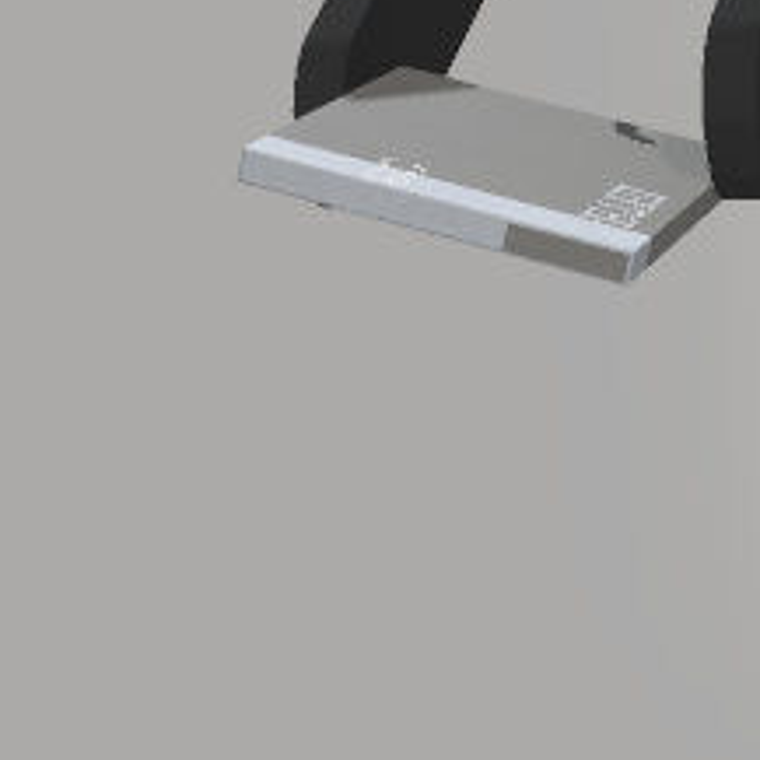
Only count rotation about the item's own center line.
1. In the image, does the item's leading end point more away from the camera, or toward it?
toward

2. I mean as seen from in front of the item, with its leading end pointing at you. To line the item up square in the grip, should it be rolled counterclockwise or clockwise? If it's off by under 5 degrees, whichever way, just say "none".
counterclockwise

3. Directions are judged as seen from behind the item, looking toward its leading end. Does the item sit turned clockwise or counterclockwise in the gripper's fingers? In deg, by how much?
16 degrees counterclockwise

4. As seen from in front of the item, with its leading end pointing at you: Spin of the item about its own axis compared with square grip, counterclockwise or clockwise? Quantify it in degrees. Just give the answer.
16 degrees clockwise
